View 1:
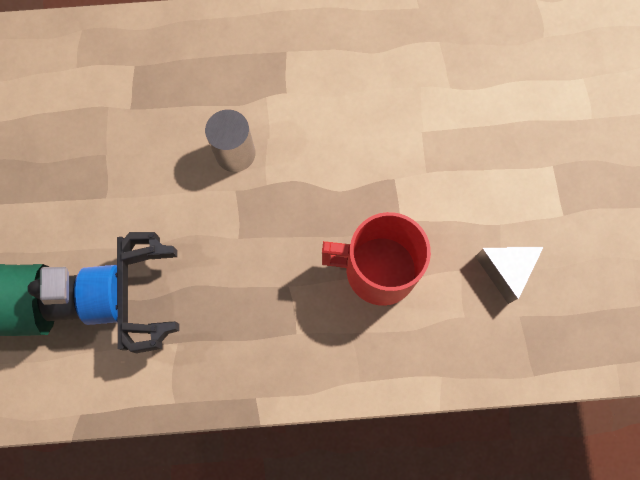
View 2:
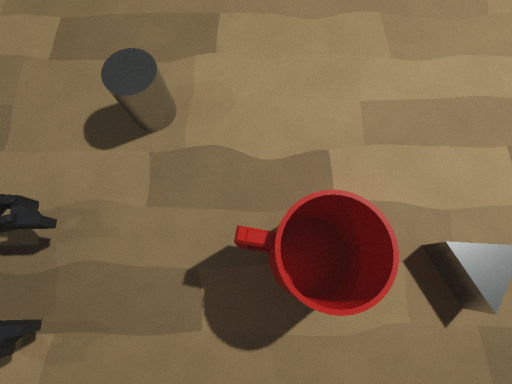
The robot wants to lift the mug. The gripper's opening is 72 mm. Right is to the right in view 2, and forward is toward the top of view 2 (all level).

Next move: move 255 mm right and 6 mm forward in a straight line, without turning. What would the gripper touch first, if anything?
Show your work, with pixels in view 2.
Path of the gripper's tip: [40, 272] to [361, 265]
Height above the table: 43 mm to 43 mm
After 193 mm, a finger hits the mug at [283, 220].
Answer: The mug
